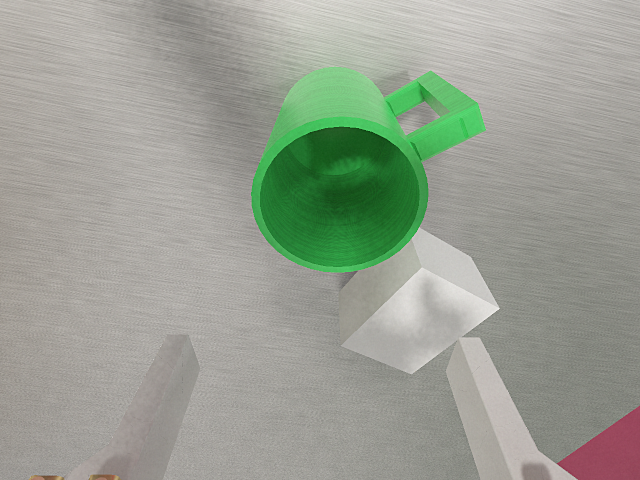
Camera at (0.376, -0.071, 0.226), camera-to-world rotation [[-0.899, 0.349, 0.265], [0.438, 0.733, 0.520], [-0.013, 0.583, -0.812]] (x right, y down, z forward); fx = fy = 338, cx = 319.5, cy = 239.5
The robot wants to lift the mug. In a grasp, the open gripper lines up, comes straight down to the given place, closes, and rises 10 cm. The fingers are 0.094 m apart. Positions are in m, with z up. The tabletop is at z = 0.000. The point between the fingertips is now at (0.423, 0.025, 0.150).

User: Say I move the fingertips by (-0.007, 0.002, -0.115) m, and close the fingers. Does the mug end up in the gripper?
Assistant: No.
